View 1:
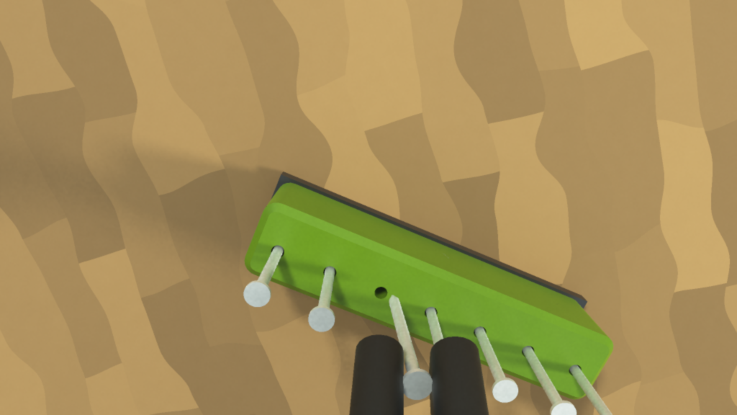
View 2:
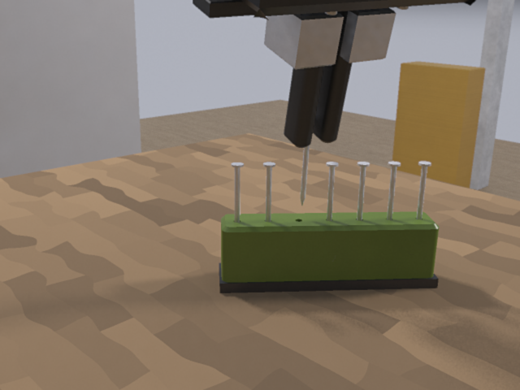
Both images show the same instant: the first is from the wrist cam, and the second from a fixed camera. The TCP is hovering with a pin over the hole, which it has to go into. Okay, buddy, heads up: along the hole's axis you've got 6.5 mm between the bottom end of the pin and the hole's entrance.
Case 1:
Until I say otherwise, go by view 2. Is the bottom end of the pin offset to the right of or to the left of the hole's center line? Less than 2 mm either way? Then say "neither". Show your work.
Tip at (302, 205), hole at (298, 220)
Gap along the axis ≈ 6.5 mm
Pushed straight in, it lands at (301, 218)
Its miss has a component of 2.7 px to the right
Scale that way ≈ 2.05 px/mm
Offset = 2.7 / 2.05 = 1.3 mm
=> neither

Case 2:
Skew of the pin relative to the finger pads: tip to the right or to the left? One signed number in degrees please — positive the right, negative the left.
-7

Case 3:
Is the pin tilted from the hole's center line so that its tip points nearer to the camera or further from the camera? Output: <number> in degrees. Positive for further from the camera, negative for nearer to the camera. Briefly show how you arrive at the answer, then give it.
Tip at (302, 205)
20 mm back along its center line: (305, 165)
If it were straight, that would be at (303, 166)
The difference has a component of 0.6 px further from the camera
At about 0.55 px/mm, that's 0.6 / 0.55 = 1.1 mm
Its tail end leans asin(1.1 / 20) = 3° that way, so its tip points nearer to the camera
=> -3

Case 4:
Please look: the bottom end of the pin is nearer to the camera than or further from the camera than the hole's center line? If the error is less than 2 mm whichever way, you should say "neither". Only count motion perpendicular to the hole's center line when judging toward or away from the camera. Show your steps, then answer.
View 2: tip at (302, 205), hole at (298, 220)
View 1: tip at (392, 295), hole at (380, 292)
Let g be the gap along the axis, d the offset away from view 2's camera, and s the offset to the right in view 2
s ≈ 1.3 mm
In view 2 it looks 7.2 mm out along the axis: 0.94 g + 0.35 d = 7.2
In view 1 it looks 0.9 mm out along the axis: 0.39 g - 0.74 d + 0.54 s = 0.9
Solving: g = 6.5 mm, d = 3.2 mm
=> further

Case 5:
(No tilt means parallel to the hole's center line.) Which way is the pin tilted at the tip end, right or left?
Left

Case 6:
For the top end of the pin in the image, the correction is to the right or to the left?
left
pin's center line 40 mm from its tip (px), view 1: (414, 375)
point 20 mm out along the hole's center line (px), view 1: (383, 326)
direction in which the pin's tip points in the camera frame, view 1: [-0.06, -0.22, 0.97]
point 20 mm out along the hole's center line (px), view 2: (300, 181)
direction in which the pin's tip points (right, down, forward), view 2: [-0.06, 0.96, 0.27]
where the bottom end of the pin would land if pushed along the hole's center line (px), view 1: (391, 285)

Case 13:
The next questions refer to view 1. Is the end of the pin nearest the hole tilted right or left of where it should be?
left

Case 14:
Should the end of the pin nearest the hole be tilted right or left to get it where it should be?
right

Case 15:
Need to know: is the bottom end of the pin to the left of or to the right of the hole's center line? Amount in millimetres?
right, 3.0 mm

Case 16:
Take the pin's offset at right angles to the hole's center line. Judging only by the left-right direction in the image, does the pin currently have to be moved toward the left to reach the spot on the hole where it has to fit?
Yes
